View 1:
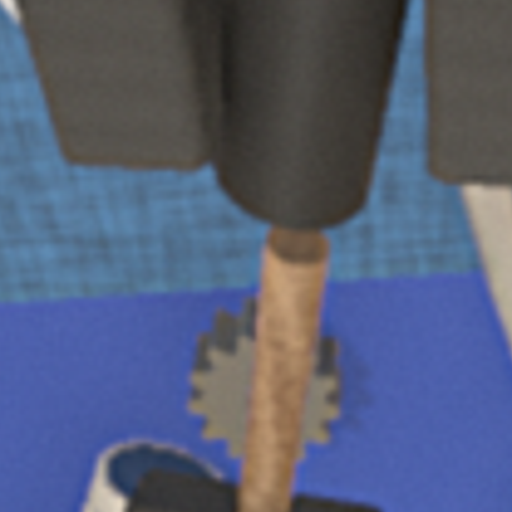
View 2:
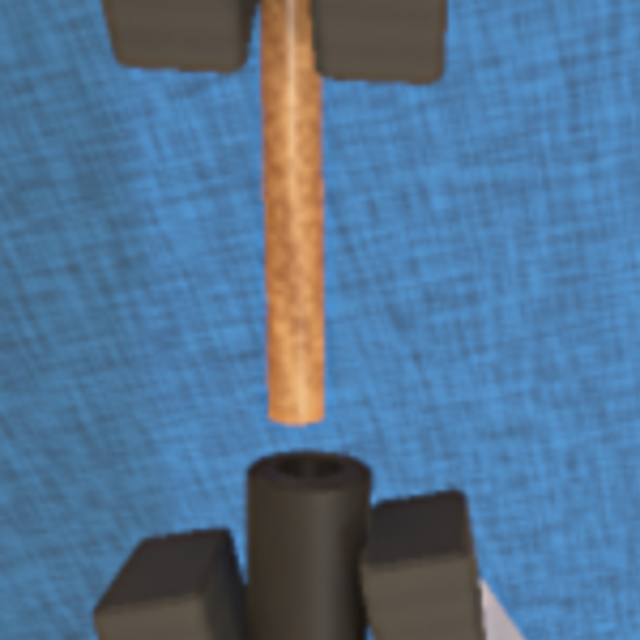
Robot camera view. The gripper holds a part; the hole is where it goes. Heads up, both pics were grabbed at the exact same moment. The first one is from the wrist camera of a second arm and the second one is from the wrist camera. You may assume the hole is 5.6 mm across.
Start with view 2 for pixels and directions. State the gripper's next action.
Shift the part 1.1 mm right and 0.9 mm away from the camera. Then slide it straight in.
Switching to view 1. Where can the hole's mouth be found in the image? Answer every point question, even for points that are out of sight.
(292, 178)
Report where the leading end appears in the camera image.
(298, 243)
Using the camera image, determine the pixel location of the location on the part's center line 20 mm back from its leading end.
(273, 431)
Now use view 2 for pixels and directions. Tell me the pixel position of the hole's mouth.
(309, 467)
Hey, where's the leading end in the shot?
(296, 415)
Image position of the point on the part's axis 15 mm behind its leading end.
(293, 226)
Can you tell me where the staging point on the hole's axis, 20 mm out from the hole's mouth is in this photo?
(312, 220)
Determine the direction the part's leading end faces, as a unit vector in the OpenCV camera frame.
[-0.04, 0.94, 0.34]
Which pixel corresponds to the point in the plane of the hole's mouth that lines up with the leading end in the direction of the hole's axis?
(296, 470)
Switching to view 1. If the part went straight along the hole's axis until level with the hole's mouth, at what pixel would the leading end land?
(306, 191)
